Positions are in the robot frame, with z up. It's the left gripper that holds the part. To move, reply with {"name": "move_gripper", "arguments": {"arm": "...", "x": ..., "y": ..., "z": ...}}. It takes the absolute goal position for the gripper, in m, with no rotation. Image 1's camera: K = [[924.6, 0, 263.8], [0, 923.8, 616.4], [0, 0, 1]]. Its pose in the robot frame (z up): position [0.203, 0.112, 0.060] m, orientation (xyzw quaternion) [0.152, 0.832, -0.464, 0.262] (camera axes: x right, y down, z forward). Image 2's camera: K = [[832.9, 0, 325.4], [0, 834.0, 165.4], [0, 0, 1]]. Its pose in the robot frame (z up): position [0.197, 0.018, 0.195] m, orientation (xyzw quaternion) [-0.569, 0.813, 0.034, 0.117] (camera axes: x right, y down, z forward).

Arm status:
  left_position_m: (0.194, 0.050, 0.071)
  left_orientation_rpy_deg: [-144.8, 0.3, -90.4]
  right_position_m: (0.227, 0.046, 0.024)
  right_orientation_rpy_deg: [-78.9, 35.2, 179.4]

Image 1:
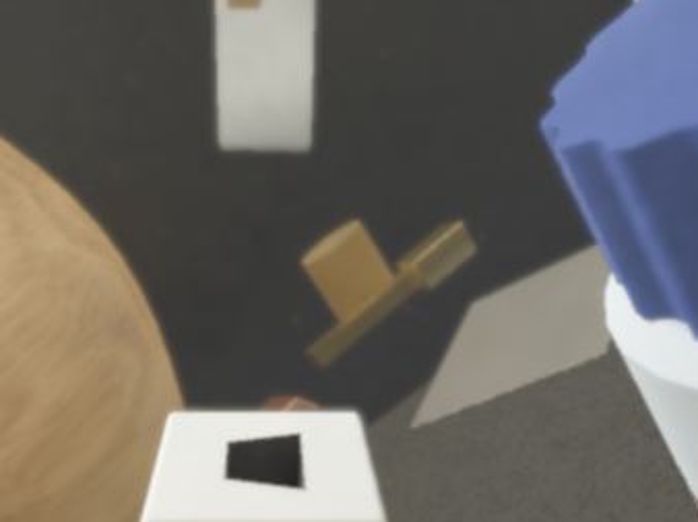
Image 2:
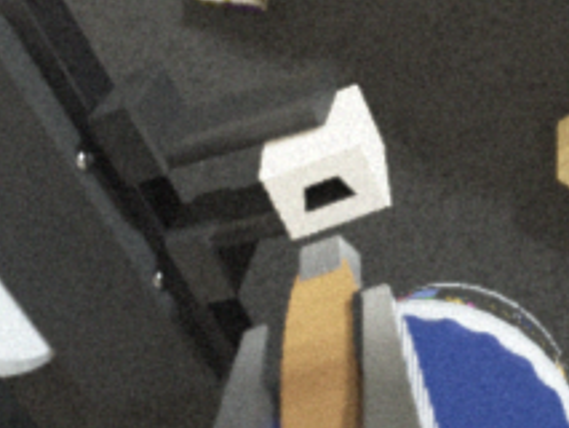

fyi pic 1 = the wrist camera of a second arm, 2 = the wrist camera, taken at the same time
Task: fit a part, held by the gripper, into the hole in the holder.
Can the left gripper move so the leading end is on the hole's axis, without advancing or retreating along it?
{"name": "move_gripper", "arguments": {"arm": "left", "x": 0.194, "y": 0.050, "z": 0.071}}
